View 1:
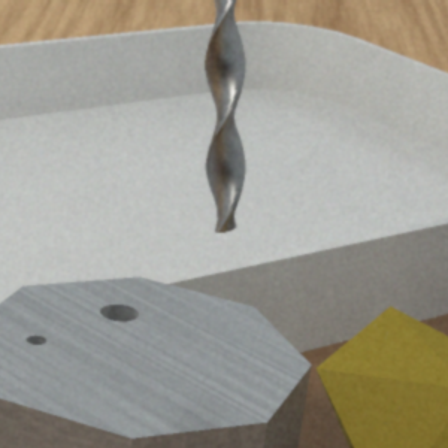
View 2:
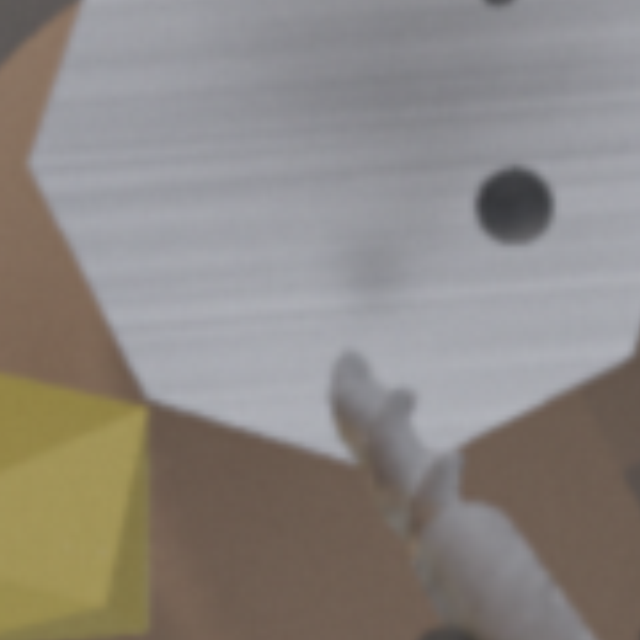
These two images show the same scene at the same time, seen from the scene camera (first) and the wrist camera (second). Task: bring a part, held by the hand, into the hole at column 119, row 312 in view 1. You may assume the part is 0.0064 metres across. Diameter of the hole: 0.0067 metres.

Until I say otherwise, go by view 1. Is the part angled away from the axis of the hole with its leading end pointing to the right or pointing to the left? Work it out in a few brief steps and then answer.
Leading end at (225, 228)
30 mm back along its center line: (225, 40)
If it were straight, that would be at (248, 47)
The difference has a component of 23.6 px to the left
At about 6.49 px/mm, that's 23.6 / 6.49 = 3.6 mm
Its tail end leans asin(3.6 / 30) = 7° that way, so its leading end points to the right
So: right
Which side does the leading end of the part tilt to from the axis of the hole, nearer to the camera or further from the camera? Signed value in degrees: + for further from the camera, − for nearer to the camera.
-8
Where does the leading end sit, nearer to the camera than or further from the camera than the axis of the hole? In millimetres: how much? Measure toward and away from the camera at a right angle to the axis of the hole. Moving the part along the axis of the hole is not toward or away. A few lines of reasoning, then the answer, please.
Leading end at (225, 228), hole at (119, 312)
Gap along the axis ≈ 18.2 mm
Pushed straight in, it lands at (213, 329)
Its miss has a component of 5.8 px nearer to the camera
Scale that way ≈ 2.57 px/mm
Offset = 5.8 / 2.57 = 2.3 mm
So: 2.3 mm nearer
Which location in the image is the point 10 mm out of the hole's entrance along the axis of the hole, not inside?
(124, 258)
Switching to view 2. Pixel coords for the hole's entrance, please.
(514, 206)
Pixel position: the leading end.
(360, 386)
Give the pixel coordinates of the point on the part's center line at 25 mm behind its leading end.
(422, 484)
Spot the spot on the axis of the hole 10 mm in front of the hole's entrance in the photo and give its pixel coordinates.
(520, 230)
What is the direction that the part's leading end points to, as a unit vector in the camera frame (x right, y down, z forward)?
[-0.24, 0.00, 0.97]
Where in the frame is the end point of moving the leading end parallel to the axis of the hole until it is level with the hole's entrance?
(363, 329)
